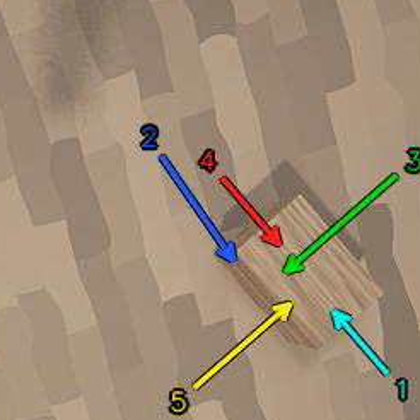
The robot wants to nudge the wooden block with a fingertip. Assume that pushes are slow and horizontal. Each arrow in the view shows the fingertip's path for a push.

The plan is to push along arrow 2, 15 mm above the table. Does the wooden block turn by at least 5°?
Yes.
